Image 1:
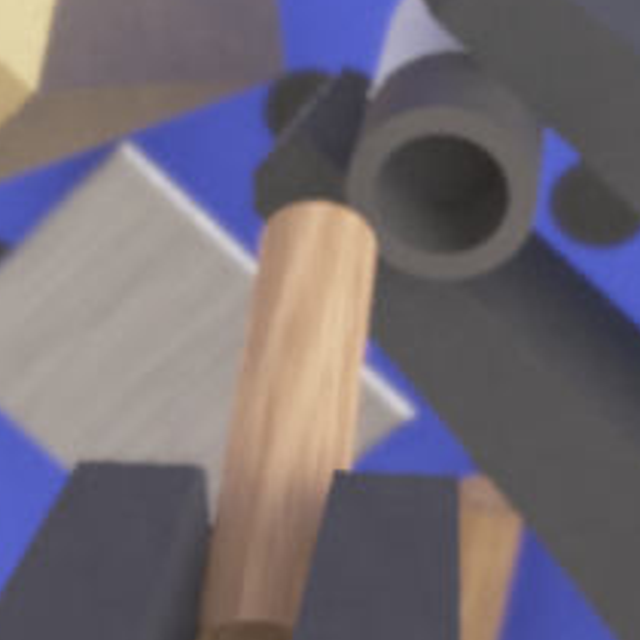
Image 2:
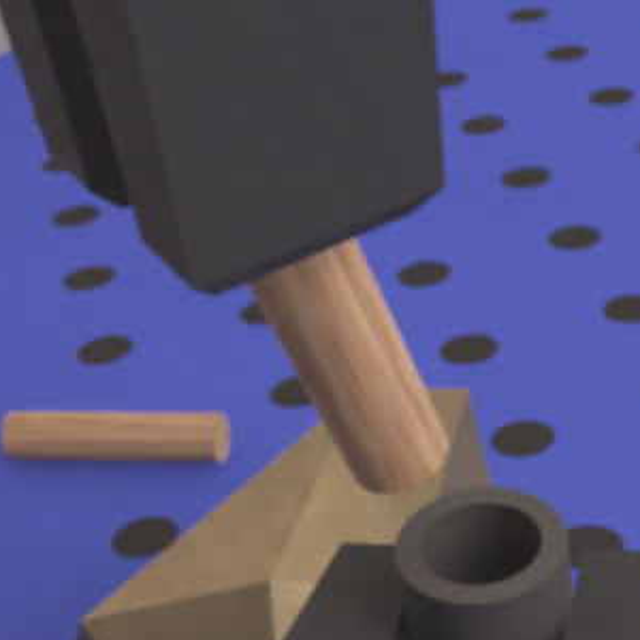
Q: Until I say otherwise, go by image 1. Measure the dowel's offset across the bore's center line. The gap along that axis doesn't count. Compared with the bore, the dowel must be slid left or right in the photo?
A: Right
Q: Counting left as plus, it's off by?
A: 7.0 mm
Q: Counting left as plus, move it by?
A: -7.0 mm
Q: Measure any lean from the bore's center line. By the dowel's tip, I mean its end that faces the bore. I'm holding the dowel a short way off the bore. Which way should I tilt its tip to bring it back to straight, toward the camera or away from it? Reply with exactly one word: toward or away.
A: away
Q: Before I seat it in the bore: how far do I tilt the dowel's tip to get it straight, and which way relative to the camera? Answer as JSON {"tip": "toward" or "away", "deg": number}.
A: {"tip": "away", "deg": 13.4}
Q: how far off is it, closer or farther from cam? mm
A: farther, 3.4 mm
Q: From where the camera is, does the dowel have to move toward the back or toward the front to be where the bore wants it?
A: front
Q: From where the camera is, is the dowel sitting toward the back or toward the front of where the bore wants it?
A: back
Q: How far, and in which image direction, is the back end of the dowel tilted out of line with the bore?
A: 5.0° to the right
